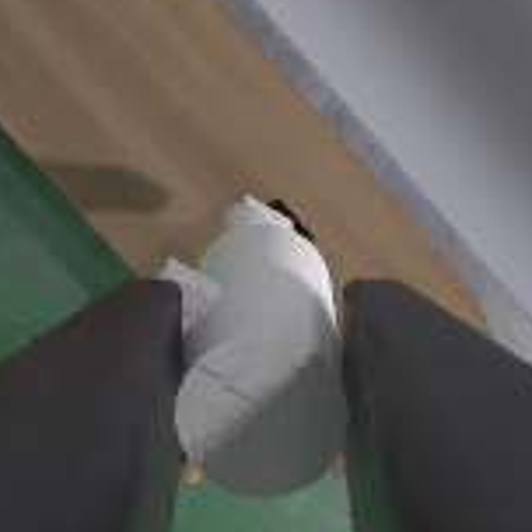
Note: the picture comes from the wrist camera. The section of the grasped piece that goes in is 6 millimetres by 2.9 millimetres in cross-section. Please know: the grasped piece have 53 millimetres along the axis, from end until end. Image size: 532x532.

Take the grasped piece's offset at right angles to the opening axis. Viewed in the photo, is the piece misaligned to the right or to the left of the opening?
Left
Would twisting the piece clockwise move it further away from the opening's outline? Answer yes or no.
No
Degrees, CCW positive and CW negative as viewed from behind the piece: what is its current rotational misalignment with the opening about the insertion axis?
19°
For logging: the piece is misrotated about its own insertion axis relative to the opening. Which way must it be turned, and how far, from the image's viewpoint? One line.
clockwise 19 degrees
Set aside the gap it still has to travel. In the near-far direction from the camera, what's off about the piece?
It's too near the camera.
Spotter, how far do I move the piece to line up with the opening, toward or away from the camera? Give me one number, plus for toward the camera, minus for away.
-3.9 mm
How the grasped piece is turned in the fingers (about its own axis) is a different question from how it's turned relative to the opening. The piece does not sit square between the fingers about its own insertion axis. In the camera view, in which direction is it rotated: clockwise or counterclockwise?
Clockwise
